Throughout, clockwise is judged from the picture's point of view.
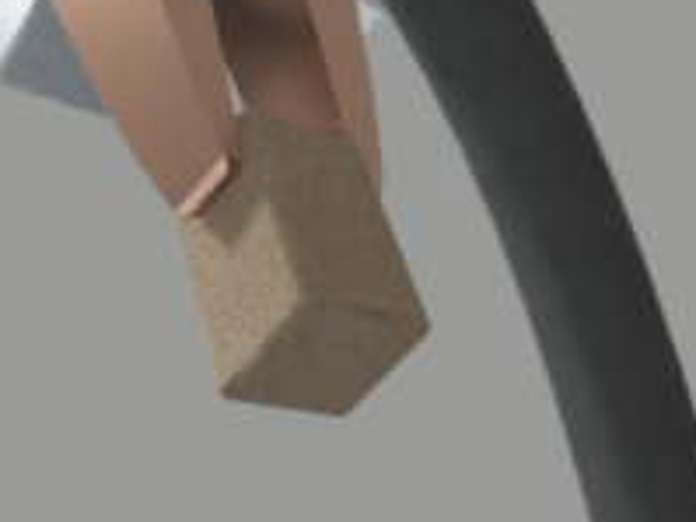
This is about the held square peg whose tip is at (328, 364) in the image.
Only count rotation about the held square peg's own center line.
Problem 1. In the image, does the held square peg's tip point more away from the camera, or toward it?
Toward
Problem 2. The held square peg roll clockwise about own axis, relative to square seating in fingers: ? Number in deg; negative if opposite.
-4
